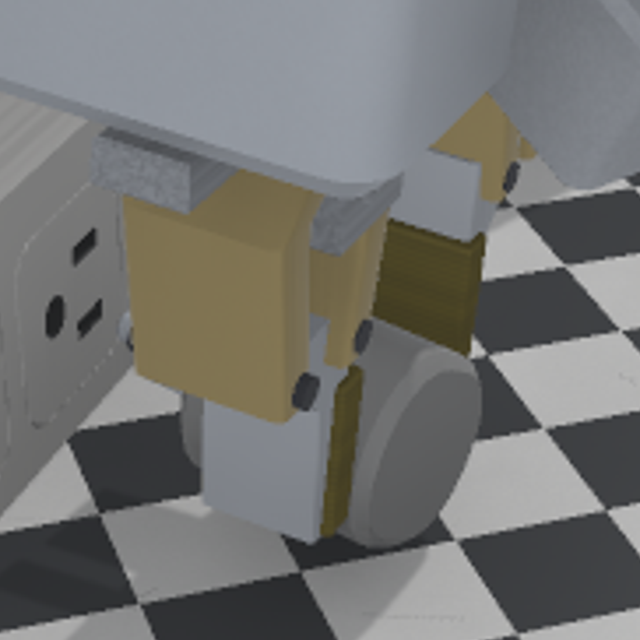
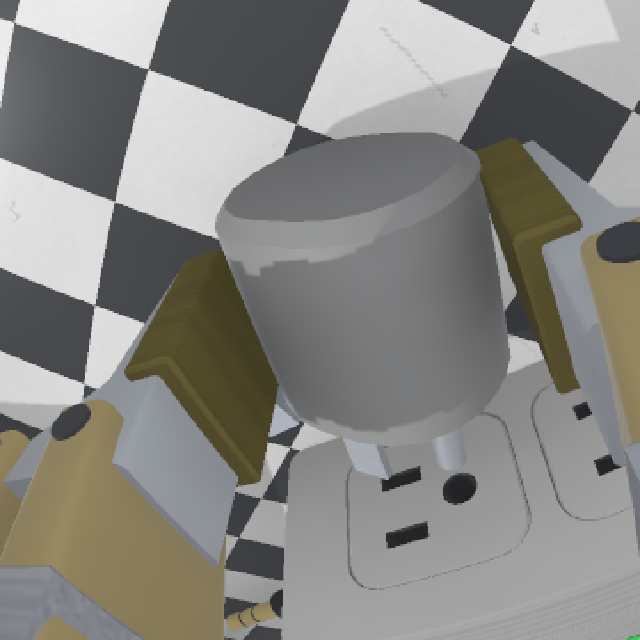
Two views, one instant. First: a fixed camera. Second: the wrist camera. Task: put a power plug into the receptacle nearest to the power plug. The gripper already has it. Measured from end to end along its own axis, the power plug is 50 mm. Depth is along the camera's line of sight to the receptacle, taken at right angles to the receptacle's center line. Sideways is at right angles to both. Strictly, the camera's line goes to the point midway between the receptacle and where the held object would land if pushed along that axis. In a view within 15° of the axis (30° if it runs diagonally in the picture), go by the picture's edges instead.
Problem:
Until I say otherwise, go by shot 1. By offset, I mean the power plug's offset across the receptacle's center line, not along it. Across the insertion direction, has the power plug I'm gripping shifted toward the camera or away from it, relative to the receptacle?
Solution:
It has shifted toward the camera.

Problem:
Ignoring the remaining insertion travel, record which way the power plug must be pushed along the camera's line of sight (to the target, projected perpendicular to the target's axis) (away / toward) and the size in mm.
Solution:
Away, 4 mm

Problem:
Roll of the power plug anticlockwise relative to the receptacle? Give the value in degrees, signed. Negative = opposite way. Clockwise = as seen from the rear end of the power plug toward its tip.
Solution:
-32

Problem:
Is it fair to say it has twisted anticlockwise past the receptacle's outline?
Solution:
No

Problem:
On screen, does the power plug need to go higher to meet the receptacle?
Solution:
Yes

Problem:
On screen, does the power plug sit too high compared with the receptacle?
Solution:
No

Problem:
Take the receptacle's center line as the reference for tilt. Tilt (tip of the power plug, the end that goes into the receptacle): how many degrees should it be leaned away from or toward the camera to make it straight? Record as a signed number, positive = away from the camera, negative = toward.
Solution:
-8°
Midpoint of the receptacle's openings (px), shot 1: (72, 299)
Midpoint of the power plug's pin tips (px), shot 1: (145, 328)
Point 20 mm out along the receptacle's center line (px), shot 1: (193, 321)
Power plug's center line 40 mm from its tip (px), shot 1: (369, 430)
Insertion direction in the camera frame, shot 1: [-0.93, -0.20, 0.31]
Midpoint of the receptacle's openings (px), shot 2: (429, 498)
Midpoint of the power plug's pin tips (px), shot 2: (420, 452)
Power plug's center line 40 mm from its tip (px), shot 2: (359, 241)
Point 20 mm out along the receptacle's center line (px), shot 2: (380, 442)
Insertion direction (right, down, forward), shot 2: [0.44, 0.77, 0.47]
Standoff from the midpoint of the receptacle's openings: 14 mm
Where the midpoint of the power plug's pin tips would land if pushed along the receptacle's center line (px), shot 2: (451, 491)
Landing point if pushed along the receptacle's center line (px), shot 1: (59, 312)
